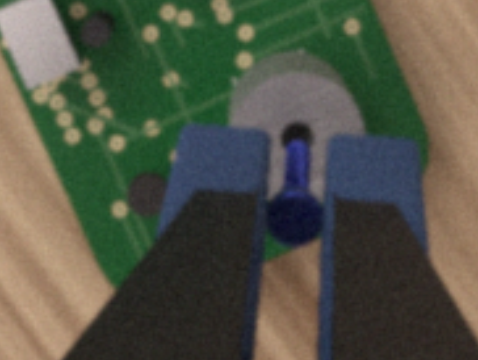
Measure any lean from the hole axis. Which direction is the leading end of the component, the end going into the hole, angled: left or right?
right
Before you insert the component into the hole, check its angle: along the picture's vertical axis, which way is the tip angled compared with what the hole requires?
Up
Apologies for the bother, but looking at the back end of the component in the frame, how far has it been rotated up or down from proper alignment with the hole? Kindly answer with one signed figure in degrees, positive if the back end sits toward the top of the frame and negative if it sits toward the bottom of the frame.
-2°
